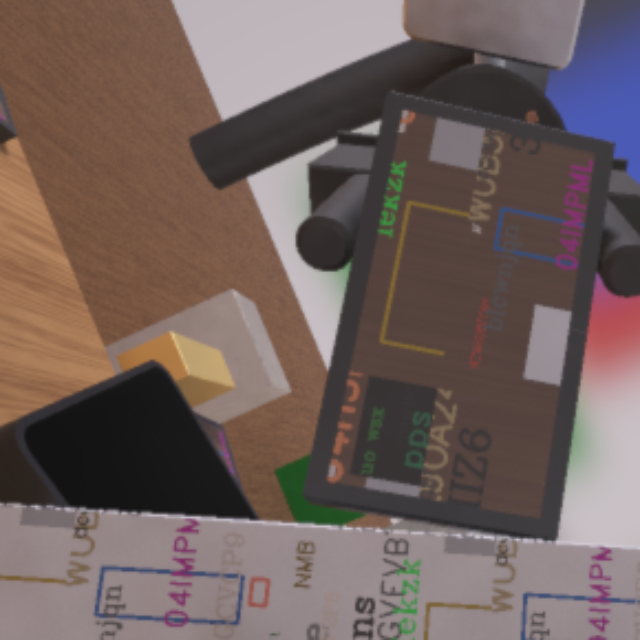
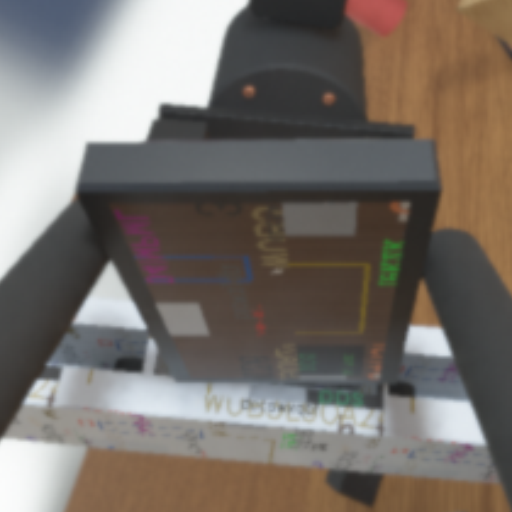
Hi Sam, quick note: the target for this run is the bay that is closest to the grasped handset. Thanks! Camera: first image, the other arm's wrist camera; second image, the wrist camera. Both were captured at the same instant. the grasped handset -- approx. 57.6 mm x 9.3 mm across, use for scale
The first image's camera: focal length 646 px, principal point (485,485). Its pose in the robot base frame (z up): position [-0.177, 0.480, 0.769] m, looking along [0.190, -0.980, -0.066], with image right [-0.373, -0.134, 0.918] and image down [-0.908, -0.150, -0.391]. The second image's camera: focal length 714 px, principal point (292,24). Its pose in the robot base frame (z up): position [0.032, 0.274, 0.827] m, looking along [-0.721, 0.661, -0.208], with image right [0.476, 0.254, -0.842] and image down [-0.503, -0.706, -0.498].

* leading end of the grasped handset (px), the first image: (430,523)
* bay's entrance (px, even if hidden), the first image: (451,537)
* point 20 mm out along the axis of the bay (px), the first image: (457,451)
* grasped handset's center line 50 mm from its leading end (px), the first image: (466,320)
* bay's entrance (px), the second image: (267,362)
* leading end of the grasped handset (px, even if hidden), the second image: (285,365)
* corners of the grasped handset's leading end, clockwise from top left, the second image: (183,350), (389,351), (392,380), (180,379)
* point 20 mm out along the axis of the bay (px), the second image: (270,336)
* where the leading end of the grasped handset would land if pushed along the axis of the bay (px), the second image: (285,368)
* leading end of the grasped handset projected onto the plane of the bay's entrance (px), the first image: (429,536)

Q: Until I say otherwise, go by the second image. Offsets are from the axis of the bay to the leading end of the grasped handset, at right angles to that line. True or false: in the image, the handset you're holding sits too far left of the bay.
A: False

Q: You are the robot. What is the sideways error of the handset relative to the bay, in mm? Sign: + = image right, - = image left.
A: +5 mm

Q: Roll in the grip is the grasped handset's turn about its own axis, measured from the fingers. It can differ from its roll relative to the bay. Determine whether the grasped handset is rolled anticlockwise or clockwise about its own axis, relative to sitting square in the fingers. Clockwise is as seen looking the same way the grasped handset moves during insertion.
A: anticlockwise

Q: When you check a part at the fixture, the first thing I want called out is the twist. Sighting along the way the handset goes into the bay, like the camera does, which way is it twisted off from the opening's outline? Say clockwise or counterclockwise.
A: counterclockwise

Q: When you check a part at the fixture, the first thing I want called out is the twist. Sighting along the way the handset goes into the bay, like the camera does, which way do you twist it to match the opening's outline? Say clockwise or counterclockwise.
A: clockwise

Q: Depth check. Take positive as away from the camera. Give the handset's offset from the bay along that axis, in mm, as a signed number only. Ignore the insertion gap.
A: -1
